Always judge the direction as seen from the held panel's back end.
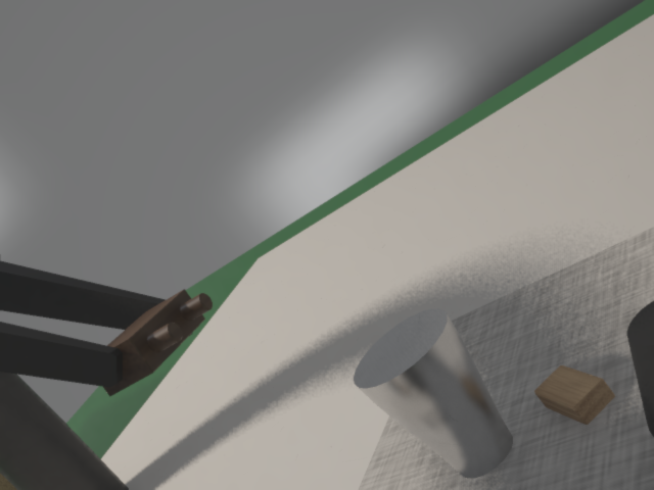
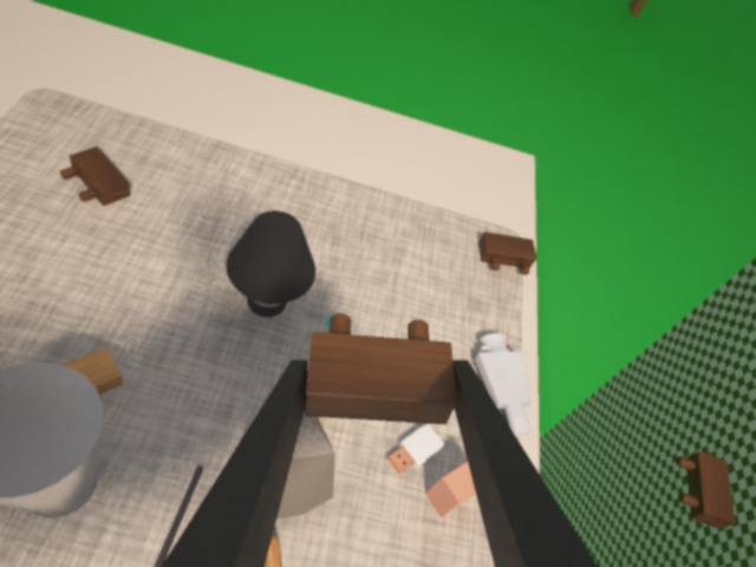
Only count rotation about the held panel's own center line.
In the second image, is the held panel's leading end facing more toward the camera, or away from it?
away
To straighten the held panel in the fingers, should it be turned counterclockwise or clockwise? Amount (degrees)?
8° counterclockwise
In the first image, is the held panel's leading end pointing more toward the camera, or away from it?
toward
